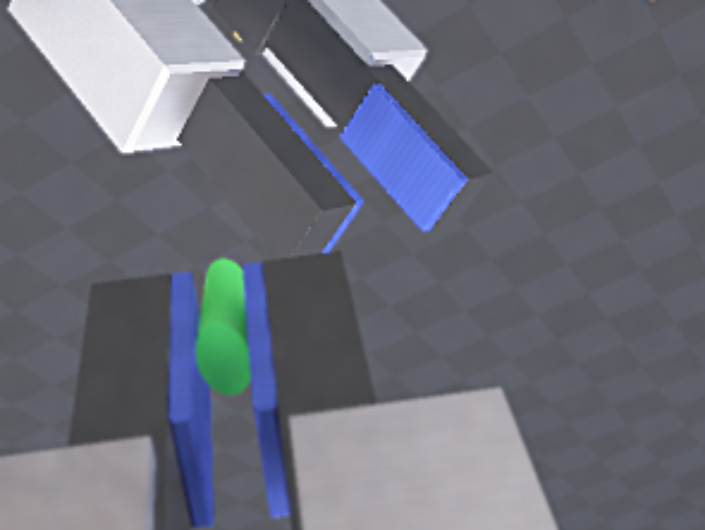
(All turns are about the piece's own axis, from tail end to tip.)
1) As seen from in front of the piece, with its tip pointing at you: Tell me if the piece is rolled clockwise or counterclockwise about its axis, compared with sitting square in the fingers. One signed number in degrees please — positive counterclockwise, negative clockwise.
-11
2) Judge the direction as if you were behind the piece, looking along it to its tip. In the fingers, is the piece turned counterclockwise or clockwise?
counterclockwise
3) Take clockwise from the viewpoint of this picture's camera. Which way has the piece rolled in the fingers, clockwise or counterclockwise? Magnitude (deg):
11 degrees counterclockwise
